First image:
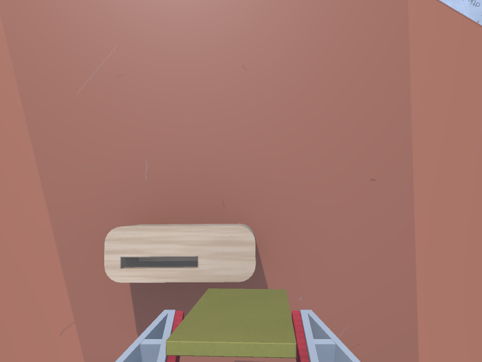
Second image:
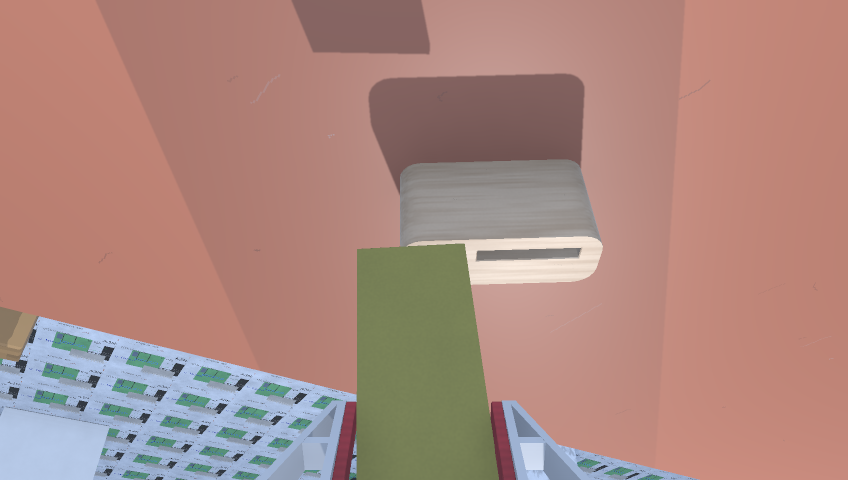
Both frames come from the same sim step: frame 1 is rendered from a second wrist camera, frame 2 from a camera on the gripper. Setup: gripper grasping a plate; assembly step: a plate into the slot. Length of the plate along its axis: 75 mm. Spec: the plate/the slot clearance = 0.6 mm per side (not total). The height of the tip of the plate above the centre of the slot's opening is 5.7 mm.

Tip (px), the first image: (247,293)
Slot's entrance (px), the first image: (159,262)
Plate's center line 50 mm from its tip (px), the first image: (238,324)
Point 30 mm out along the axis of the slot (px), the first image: (141,272)
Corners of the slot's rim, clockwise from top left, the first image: (120,257), (197,256), (197,268), (120,268)
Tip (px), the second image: (411,249)
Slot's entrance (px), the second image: (528,254)
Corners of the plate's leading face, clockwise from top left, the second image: (357,248), (464,242), (463,250), (358,256)
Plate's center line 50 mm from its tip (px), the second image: (423,424)
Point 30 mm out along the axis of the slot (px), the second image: (544,343)
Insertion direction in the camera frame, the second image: [-0.03, -0.76, 0.64]
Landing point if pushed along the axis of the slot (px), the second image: (410,233)
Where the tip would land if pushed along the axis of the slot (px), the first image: (247,290)
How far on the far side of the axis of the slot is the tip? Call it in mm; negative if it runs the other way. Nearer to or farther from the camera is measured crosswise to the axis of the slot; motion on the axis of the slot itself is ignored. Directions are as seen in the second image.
-14.8
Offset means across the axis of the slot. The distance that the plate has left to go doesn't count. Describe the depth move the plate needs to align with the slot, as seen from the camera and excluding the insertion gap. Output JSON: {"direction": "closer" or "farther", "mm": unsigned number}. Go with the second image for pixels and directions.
{"direction": "farther", "mm": 14.8}
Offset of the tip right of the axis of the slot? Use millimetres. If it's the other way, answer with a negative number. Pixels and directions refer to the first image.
34.5
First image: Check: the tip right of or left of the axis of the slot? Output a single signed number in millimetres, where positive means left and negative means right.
-34.5
